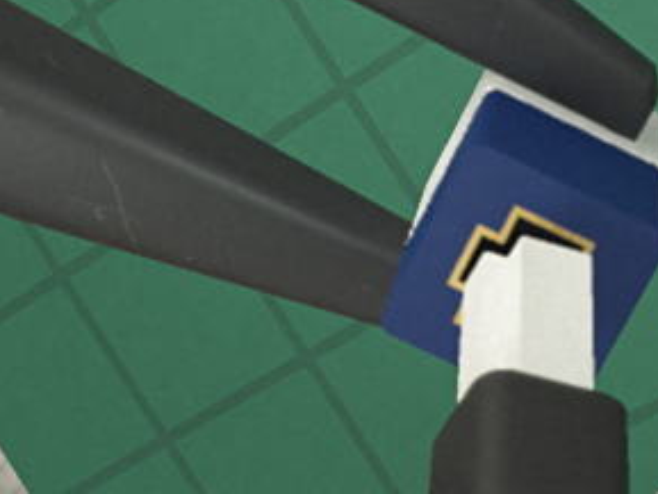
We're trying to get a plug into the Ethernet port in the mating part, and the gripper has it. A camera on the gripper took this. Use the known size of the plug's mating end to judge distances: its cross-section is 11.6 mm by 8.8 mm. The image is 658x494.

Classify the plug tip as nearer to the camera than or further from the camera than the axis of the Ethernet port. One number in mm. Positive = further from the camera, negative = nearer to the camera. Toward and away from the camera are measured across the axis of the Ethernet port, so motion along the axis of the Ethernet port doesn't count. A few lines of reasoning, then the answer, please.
Tip at x=531, y=282, Ethernet port at x=523, y=283
Gap along the axis ≈ 4.6 mm
Pushed straight in, it lands at x=534, y=260
Its miss has a component of 23.8 px nearer to the camera
Scale that way ≈ 9.81 px/mm
Offset = 23.8 / 9.81 = 2.4 mm
=> -2.4
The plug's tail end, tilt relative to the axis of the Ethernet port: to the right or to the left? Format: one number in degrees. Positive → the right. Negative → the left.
6
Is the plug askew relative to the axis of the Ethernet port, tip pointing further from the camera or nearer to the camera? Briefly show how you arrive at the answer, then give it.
If it were straight, the plug would be seen about 26° from end-on
It's seen about 51° from end-on
Its tail end leans 51 - 26 = 25° further from the camera, so its tip points nearer to the camera
=> Nearer
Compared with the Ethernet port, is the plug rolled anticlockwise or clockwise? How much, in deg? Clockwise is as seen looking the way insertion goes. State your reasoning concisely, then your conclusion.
Across its tip, its midline runs from x=486, y=270 to x=575, y=295
Matched to the Ethernet port, that would run from x=487, y=269 to x=574, y=296
So it's rolled about 2° anticlockwise
=> 2 degrees anticlockwise
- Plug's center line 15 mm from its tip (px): x=528, y=424
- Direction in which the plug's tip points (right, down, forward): [-0.01, -0.62, 0.78]
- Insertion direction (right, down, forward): [0.03, -0.24, 0.97]
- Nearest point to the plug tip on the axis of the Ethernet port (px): x=520, y=305
